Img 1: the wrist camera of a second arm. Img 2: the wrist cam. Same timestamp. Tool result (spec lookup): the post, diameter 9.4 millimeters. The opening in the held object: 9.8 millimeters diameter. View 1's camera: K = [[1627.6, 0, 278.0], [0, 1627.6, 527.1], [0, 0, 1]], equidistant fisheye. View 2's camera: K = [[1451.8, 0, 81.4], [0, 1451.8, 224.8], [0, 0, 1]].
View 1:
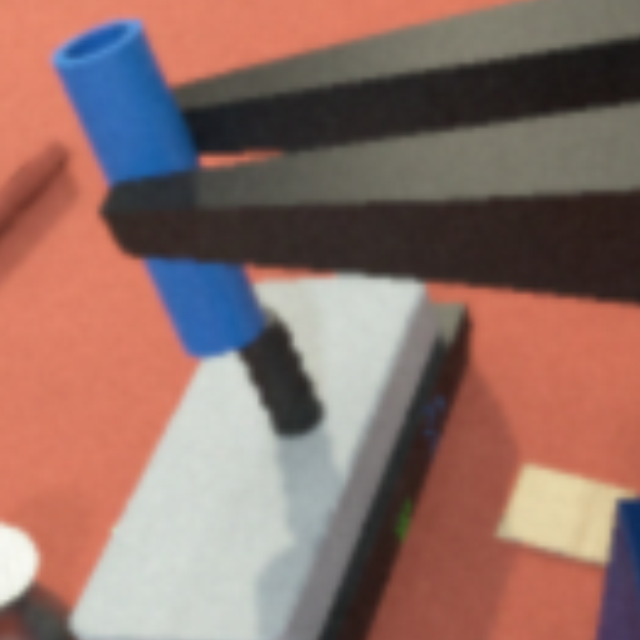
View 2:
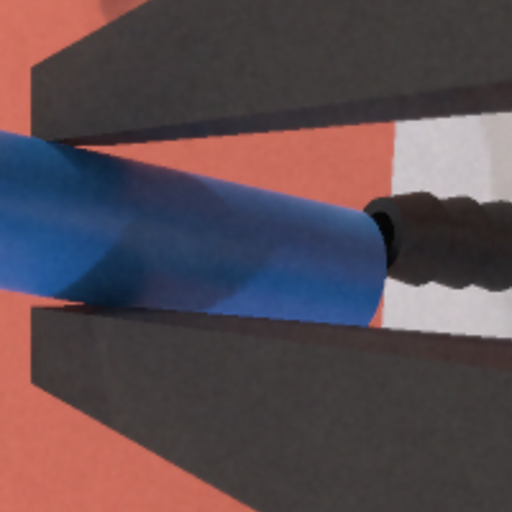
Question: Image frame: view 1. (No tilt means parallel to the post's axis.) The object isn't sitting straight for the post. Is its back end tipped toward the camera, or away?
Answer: Away

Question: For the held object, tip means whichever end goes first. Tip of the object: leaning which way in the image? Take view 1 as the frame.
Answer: Left

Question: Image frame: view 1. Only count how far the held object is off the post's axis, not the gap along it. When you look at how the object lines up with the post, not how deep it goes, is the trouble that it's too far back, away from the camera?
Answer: No

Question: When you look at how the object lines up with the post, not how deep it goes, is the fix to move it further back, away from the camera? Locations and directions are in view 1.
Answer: Yes

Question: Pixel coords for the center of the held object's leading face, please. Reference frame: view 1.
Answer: [224, 332]

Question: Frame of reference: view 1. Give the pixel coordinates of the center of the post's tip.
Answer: [253, 321]

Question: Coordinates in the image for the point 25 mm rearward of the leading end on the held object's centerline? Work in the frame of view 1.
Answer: [163, 193]

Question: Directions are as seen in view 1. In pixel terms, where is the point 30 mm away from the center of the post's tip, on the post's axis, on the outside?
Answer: [179, 164]

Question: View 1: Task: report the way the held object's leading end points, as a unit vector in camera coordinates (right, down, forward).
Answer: [0.34, 0.74, 0.58]

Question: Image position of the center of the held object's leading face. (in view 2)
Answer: [344, 278]

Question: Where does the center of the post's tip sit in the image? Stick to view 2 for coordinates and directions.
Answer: [378, 234]

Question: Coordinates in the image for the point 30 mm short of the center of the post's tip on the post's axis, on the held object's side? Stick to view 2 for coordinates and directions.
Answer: [105, 209]

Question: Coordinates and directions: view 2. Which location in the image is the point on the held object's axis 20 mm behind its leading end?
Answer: [167, 243]

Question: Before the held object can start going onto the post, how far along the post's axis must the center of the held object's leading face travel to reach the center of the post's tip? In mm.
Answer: 1.7 mm

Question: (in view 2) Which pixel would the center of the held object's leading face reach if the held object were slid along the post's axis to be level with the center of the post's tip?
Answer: [358, 279]

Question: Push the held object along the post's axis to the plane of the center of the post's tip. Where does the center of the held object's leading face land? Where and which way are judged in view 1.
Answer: [228, 341]

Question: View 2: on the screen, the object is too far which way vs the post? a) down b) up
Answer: a

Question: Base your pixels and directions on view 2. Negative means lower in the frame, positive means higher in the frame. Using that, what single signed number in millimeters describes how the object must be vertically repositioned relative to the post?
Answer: +4.5 mm
